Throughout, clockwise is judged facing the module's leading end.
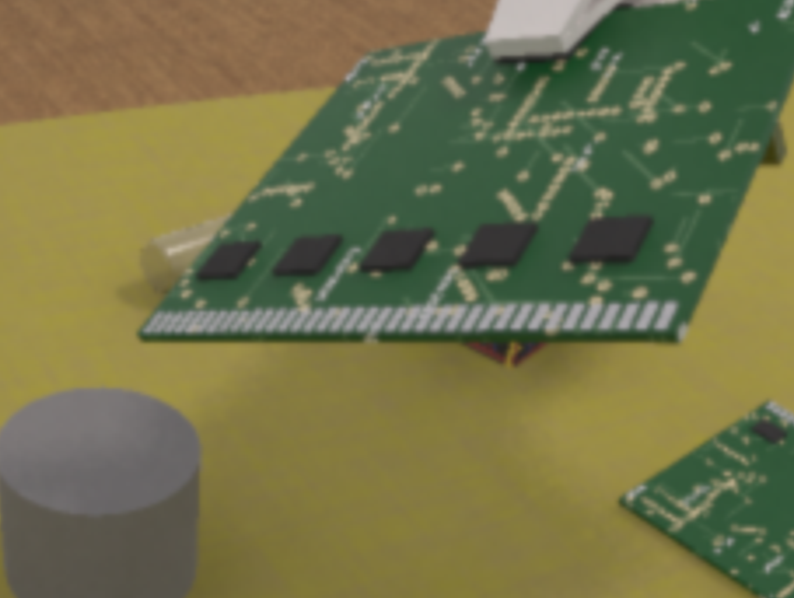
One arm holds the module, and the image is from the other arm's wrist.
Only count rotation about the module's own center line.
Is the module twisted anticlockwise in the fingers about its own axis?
Yes

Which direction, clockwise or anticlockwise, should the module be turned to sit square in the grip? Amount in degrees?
4 degrees clockwise
